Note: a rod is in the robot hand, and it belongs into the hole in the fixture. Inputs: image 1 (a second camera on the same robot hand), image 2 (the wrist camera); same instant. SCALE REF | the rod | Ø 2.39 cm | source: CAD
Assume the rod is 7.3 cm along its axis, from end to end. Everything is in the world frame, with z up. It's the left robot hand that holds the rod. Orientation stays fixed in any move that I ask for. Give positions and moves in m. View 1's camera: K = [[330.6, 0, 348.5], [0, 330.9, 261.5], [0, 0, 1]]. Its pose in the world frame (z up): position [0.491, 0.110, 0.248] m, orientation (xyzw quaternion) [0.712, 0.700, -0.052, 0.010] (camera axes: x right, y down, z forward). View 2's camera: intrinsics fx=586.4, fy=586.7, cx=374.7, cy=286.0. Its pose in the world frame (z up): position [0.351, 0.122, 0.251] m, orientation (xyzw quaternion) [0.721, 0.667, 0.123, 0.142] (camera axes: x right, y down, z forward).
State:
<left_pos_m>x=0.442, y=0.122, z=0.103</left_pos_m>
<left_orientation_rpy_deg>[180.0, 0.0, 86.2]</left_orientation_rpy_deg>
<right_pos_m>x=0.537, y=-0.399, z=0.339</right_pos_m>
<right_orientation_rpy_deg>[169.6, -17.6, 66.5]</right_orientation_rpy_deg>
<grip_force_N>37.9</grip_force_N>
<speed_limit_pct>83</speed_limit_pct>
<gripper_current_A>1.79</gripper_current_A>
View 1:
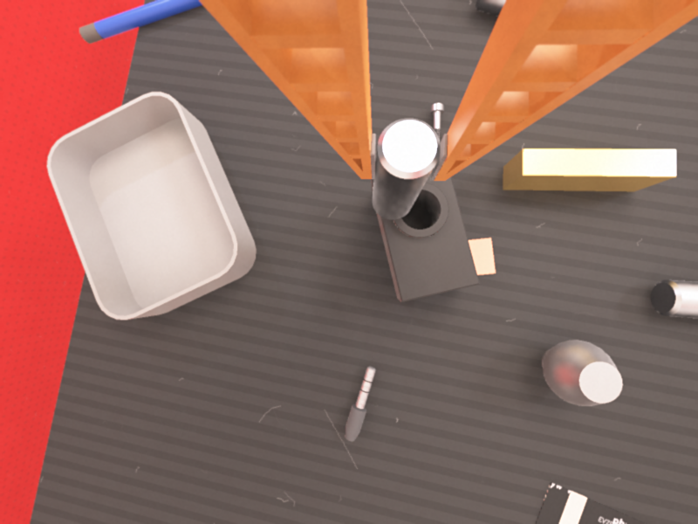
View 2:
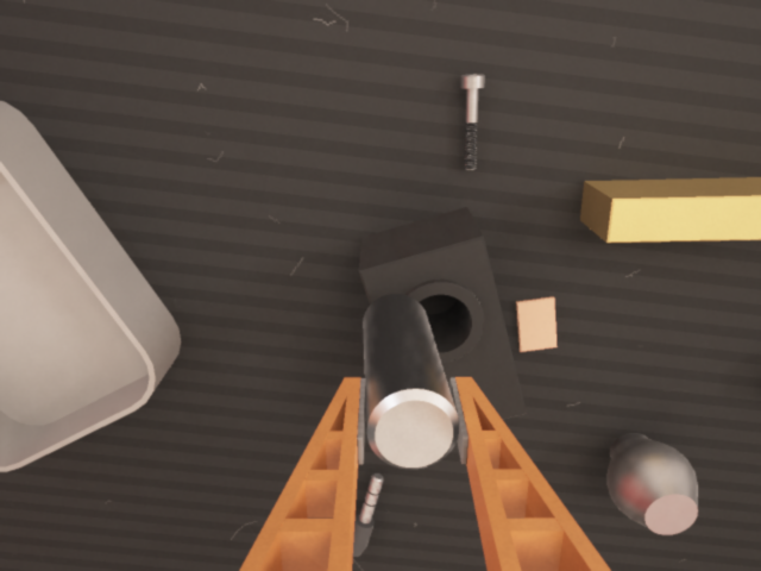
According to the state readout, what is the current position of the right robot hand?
x=0.537, y=-0.399, z=0.339
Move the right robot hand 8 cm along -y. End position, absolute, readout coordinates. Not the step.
x=0.537, y=-0.479, z=0.339
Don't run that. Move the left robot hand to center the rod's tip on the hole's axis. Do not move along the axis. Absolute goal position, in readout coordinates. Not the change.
x=0.447, y=0.139, z=0.103
